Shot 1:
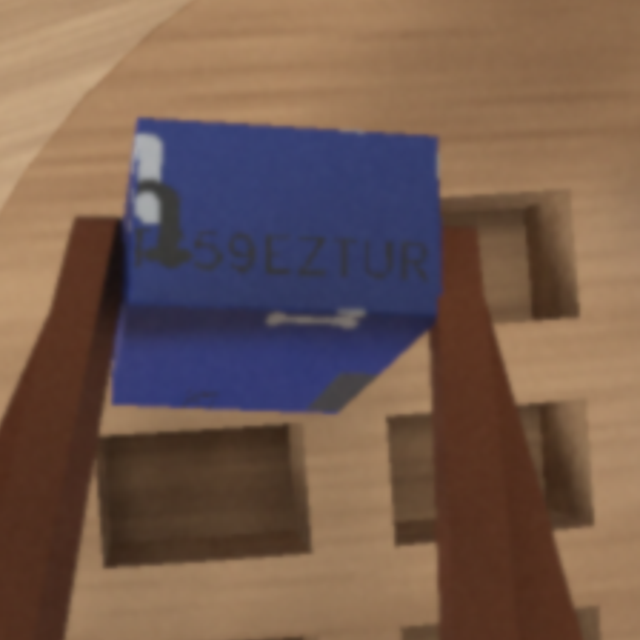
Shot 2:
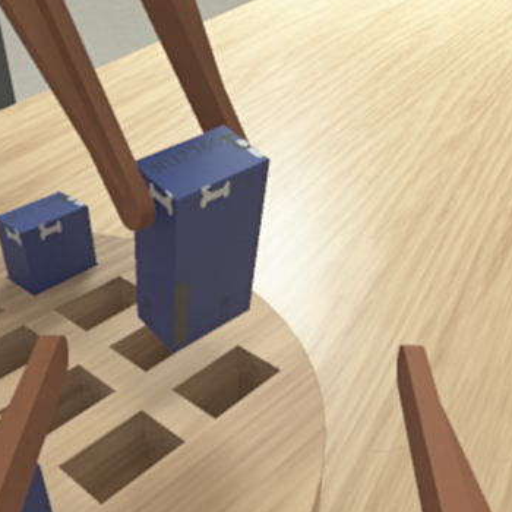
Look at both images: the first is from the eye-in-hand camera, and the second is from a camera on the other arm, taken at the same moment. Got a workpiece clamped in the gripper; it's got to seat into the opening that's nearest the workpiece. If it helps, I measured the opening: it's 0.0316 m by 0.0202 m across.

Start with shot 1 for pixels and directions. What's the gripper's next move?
Swing the workpiece's upper end 4 degrees to the left and 12 degrees toward the bottom of the picture, pivoting on its tip. Roll it 6 degrees anticlockwise, as seen from its upper end. Shift the workpiece 4.8 mm to the left and 9.6 mm toward the top of the picture. Then guide it straight in.
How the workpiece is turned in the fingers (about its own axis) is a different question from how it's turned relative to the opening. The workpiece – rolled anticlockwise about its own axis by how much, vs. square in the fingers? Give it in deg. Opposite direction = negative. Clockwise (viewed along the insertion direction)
1
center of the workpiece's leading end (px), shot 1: (226, 341)
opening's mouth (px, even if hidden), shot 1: (188, 278)
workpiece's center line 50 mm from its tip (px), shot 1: (278, 238)
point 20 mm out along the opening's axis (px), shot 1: (190, 271)
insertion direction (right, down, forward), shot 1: [-0.10, 0.12, 0.99]
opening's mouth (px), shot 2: (227, 379)
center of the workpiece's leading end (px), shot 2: (194, 313)
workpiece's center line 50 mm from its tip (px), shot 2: (200, 184)
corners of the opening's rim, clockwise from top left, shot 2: (171, 389), (237, 344), (281, 370), (215, 419)
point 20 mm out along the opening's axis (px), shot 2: (226, 332)
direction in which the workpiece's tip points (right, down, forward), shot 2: [-0.09, 0.67, 0.74]
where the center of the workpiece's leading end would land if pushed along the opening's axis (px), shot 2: (197, 372)
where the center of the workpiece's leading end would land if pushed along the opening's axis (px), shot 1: (219, 343)
